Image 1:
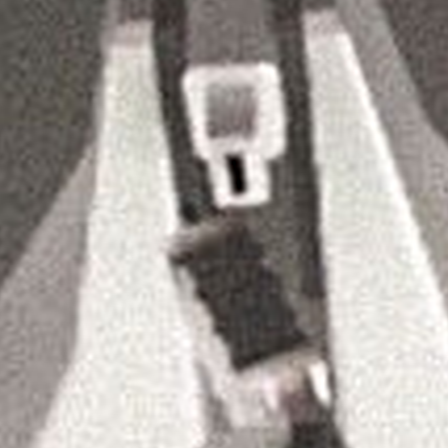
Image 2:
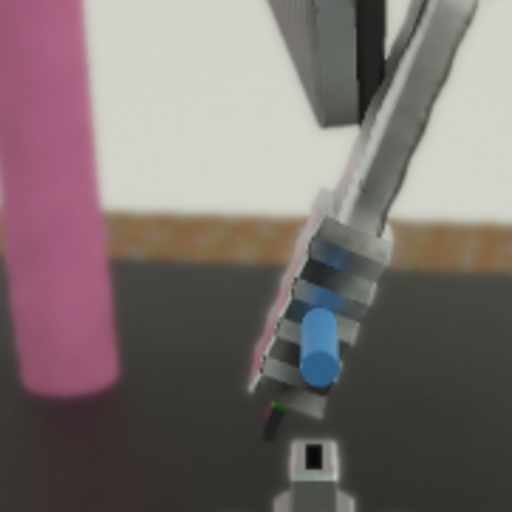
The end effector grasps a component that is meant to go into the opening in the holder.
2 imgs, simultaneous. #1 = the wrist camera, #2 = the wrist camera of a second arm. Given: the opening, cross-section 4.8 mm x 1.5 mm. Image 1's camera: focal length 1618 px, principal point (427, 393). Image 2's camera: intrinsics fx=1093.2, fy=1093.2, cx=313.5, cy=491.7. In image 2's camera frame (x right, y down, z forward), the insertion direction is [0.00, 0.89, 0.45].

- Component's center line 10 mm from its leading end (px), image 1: (240, 324)
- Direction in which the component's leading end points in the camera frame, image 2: [-0.37, 0.83, 0.42]
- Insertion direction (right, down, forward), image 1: [-0.08, -0.84, 0.54]
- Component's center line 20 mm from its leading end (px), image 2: (362, 197)
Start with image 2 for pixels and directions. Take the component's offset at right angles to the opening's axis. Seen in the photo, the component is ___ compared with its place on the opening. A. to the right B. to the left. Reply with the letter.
B
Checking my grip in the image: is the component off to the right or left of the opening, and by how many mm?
Left, 3.8 mm
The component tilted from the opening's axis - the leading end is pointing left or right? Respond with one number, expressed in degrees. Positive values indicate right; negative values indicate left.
-22
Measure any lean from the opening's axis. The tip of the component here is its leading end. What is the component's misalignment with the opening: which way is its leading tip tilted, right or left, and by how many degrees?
Left, 22 degrees
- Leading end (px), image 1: (187, 223)
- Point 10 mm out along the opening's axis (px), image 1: (239, 284)
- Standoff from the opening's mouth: 3.0 mm
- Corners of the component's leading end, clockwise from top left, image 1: (176, 206), (190, 201), (198, 240), (184, 245)
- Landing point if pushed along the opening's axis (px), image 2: (267, 464)
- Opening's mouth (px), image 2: (313, 456)
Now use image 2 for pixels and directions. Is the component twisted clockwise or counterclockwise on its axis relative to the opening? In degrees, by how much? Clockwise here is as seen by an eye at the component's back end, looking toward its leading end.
0°
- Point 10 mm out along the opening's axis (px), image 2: (313, 342)
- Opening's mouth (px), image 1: (237, 174)
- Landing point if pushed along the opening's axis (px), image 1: (187, 191)
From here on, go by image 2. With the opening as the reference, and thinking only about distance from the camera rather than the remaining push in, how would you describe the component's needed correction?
Further from the camera
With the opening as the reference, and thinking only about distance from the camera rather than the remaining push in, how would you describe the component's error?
Closer to the camera than the target
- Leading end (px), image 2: (267, 430)
